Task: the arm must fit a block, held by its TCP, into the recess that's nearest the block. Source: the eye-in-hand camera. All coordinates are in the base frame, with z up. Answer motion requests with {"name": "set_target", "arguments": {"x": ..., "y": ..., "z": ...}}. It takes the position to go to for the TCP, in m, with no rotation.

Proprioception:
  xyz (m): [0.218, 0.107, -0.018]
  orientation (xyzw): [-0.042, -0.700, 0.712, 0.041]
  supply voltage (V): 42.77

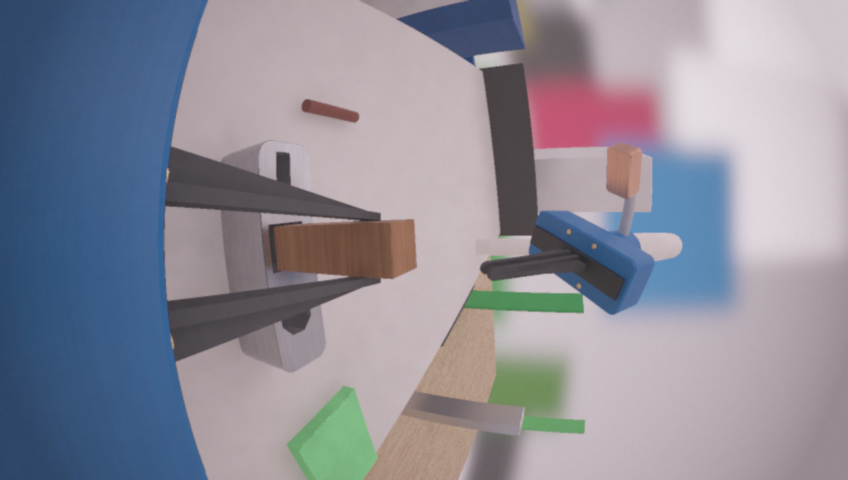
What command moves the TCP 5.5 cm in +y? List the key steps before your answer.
Now at [0.218, 0.107, -0.018]
Move by [0.000, 0.055, 0.000]
x: 0.218 + 0.000 = 0.218
y: 0.107 + 0.055 = 0.162
z: -0.018 + 0.000 = -0.018
So: {"name": "set_target", "arguments": {"x": 0.218, "y": 0.162, "z": -0.018}}
